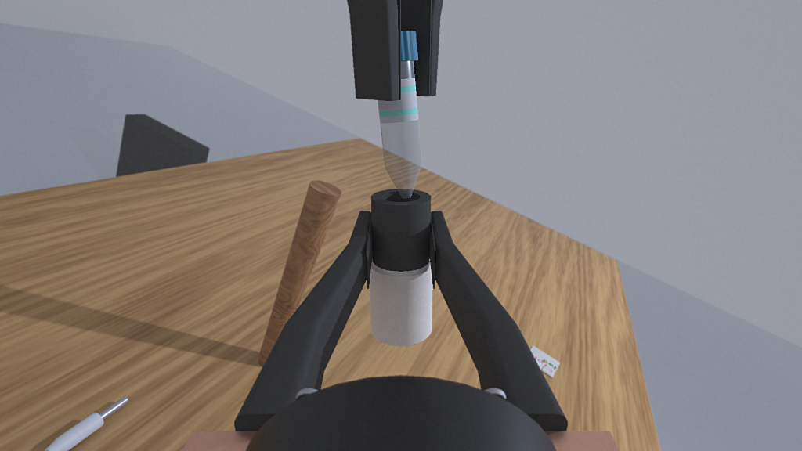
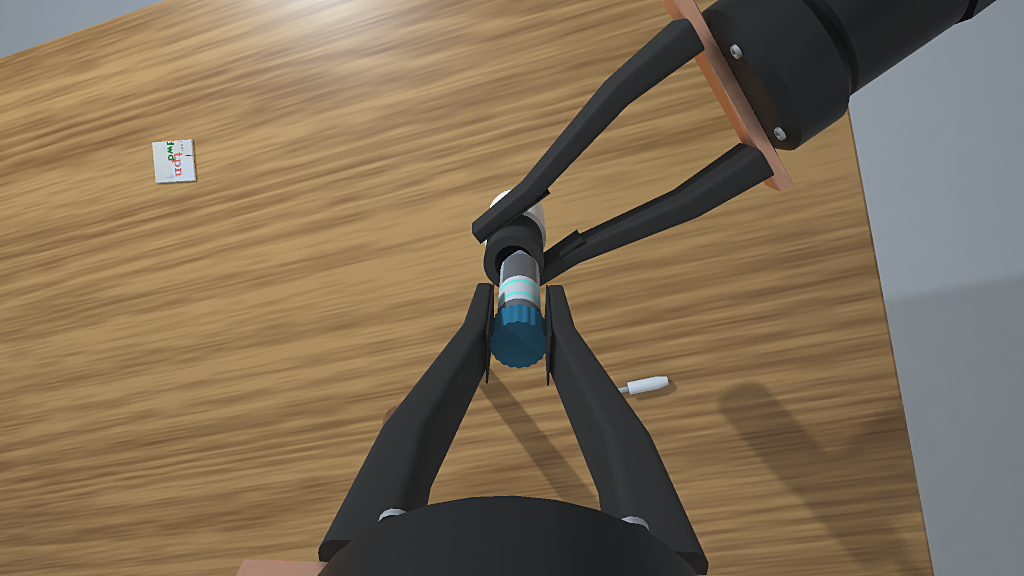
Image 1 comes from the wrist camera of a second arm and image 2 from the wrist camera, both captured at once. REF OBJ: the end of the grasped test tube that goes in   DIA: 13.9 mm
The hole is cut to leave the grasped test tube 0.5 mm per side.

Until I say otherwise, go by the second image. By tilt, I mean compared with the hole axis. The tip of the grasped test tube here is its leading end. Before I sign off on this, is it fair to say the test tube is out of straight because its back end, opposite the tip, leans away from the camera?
Yes
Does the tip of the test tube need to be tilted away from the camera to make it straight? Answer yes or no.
yes
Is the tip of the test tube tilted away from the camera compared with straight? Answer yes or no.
no
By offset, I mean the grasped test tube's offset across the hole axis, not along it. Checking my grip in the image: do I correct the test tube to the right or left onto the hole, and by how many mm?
Left, 2.3 mm
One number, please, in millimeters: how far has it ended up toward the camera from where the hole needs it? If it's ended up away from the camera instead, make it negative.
+4.4 mm
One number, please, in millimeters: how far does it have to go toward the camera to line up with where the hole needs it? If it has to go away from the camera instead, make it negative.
-4.4 mm
